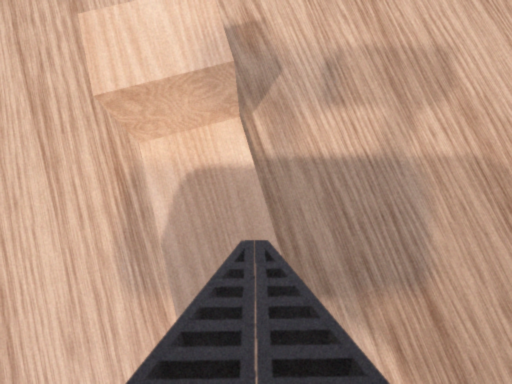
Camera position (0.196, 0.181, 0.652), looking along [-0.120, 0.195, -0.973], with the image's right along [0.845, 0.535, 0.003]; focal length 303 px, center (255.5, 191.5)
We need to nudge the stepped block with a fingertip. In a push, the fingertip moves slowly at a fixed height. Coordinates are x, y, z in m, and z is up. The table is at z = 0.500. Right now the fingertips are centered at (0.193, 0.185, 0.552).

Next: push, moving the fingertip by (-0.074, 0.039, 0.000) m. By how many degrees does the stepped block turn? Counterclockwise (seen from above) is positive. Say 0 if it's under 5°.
0

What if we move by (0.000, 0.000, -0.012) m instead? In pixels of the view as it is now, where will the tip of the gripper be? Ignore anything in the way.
(254, 248)

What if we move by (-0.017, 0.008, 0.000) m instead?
(224, 197)

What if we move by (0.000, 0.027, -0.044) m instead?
(284, 204)

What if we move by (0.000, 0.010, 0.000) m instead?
(271, 219)
